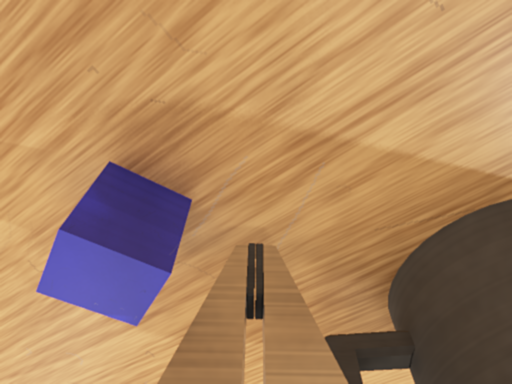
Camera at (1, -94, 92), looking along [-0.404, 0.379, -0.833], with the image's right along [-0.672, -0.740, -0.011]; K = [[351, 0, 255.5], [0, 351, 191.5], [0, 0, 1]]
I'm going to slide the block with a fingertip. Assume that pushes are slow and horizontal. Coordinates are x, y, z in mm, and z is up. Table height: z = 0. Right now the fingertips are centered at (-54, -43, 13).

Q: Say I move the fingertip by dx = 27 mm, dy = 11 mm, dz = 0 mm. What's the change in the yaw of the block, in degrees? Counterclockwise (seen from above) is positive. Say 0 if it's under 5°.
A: 34

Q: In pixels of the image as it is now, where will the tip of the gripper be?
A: (164, 223)

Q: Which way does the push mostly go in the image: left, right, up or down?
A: left
